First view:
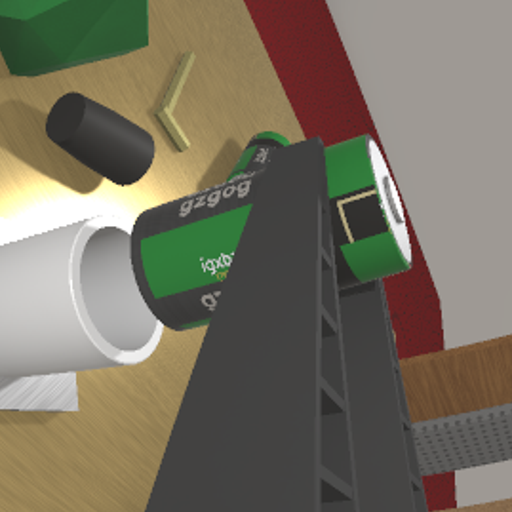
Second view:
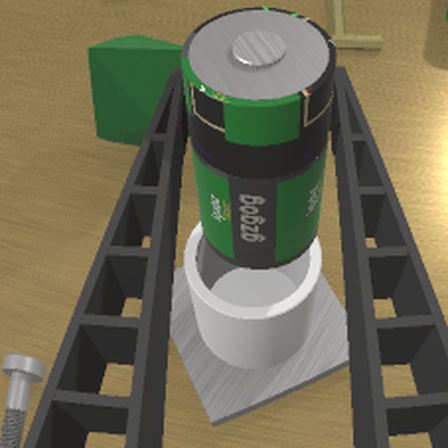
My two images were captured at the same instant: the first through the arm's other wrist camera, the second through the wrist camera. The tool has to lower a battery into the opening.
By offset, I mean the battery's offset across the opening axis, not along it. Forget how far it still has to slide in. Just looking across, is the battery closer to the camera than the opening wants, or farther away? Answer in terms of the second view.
farther away

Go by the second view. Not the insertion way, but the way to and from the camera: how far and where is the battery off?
5 mm too far from the camera

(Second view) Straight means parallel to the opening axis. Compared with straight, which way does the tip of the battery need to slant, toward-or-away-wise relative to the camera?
Away from the camera

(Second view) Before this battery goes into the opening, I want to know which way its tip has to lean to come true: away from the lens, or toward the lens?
Away from the lens

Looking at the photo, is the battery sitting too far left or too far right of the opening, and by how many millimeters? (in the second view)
Too far right, 2 mm
